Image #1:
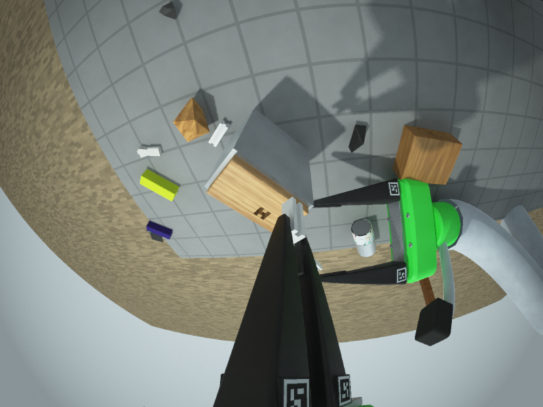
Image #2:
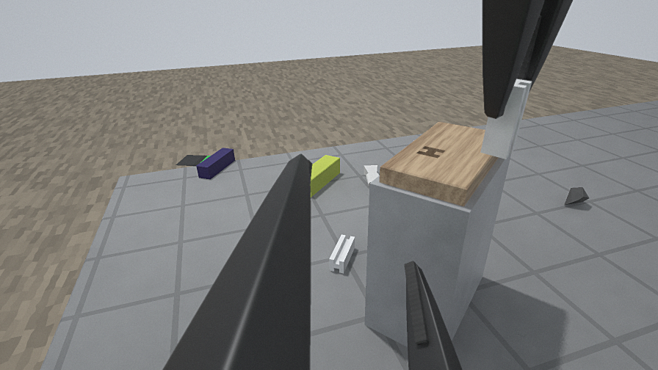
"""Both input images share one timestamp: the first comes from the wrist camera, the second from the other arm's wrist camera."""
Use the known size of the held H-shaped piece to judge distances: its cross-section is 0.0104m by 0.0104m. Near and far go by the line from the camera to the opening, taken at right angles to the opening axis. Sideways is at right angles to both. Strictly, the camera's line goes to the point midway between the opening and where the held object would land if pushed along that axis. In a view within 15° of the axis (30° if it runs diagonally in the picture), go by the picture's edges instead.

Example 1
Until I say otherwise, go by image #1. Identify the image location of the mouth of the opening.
(262, 213)

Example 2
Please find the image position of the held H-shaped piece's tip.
(292, 204)

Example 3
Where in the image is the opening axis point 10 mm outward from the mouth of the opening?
(260, 222)

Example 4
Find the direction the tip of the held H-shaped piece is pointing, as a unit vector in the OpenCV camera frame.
[0.03, -0.68, 0.74]

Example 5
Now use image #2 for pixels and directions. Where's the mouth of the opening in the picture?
(431, 151)

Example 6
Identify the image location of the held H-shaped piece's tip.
(497, 151)

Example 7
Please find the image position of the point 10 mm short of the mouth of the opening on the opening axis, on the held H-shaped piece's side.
(433, 132)

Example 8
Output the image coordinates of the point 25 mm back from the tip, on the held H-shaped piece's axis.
(510, 94)

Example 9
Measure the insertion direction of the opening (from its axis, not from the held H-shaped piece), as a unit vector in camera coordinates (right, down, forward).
[0.02, 0.88, 0.48]

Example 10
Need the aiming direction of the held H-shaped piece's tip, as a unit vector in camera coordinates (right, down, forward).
[0.02, 0.85, 0.52]

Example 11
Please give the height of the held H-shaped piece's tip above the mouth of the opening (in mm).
9.2 mm

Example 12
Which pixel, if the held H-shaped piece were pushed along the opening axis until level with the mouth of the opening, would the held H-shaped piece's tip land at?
(492, 170)

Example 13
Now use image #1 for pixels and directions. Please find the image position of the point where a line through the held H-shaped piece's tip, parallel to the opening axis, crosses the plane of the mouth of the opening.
(292, 196)

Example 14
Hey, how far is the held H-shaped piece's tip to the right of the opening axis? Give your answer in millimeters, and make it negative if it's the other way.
22.0

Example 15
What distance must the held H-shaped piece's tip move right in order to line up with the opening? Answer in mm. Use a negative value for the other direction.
-22.0

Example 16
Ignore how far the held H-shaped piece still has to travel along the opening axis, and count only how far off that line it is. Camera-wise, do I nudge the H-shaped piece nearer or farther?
farther

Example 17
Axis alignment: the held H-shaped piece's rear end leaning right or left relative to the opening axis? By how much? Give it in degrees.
right, 3°

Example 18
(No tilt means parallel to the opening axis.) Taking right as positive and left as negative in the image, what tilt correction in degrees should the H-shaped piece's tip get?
3°
